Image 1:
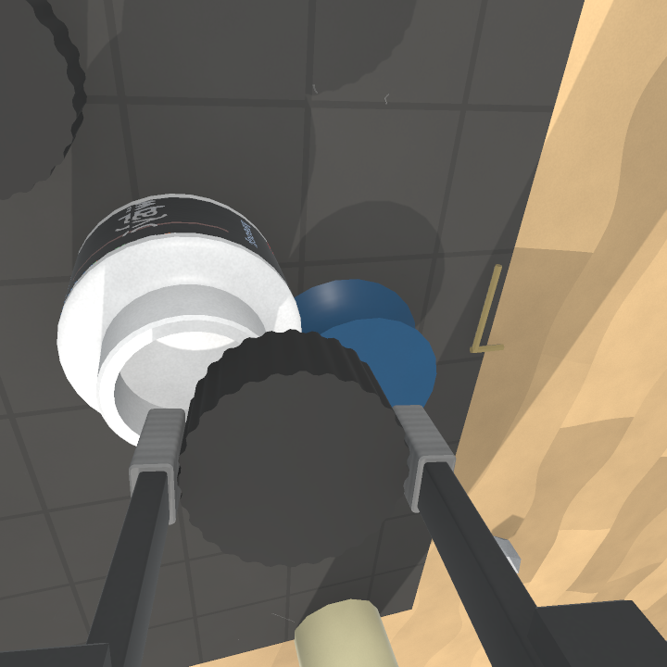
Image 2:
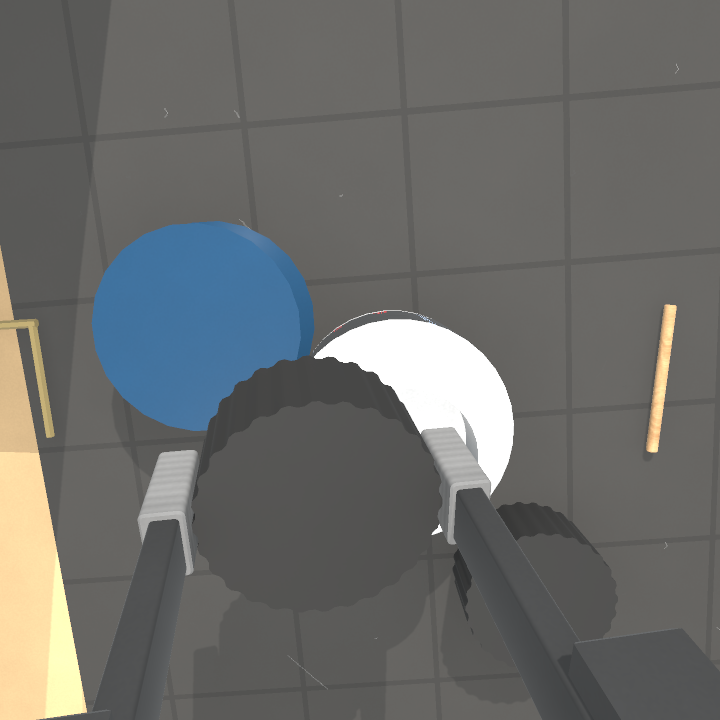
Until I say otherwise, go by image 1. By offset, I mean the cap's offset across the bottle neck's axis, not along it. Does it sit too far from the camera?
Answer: Yes.
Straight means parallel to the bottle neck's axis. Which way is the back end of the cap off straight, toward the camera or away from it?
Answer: Toward the camera, by 13°.
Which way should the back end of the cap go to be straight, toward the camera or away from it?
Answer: Away from the camera, by 13°.
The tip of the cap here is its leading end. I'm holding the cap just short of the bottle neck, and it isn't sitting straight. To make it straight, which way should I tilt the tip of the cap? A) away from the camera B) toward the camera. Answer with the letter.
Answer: B
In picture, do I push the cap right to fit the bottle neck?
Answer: No
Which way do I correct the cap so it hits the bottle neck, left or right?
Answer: left
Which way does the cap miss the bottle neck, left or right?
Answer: right
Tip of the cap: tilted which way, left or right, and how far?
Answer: 6° to the right
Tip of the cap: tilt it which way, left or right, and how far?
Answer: 6° to the left
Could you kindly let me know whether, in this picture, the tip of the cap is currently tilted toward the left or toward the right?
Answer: The tip is tilted toward the right.
